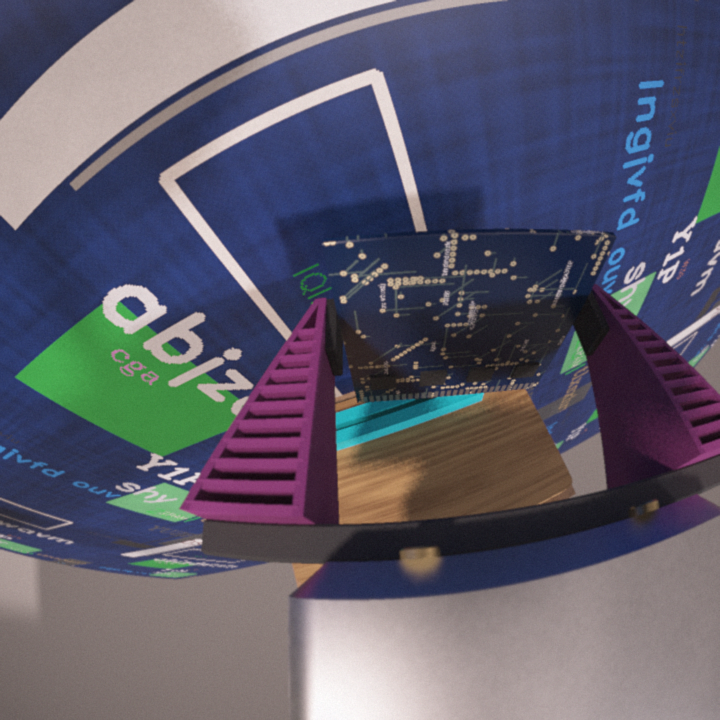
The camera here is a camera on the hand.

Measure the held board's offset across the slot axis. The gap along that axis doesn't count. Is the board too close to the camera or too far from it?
Too far
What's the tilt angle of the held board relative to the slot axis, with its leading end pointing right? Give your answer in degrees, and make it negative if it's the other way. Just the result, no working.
-3
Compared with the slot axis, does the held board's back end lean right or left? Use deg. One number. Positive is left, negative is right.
-3
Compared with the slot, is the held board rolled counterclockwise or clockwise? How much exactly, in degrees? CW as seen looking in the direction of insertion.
15 degrees clockwise
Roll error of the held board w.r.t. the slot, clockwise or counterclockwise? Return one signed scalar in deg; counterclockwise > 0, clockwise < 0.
-15
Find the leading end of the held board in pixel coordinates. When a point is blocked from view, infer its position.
[449, 394]
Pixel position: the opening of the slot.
[384, 412]
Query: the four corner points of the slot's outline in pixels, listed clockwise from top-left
[300, 436], [464, 381], [466, 386], [301, 442]
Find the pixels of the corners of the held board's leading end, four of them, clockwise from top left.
[360, 398], [531, 384], [532, 388], [360, 402]
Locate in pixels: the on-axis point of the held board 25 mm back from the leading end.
[460, 349]
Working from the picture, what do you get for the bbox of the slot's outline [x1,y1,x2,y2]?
[300, 381, 466, 442]
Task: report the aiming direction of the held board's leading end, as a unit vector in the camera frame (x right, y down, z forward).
[0.11, 0.55, 0.83]
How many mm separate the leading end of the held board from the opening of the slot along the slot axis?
6.4 mm
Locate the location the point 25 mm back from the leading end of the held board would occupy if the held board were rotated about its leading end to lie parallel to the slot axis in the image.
[455, 348]
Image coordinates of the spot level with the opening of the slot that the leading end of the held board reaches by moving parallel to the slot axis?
[448, 403]
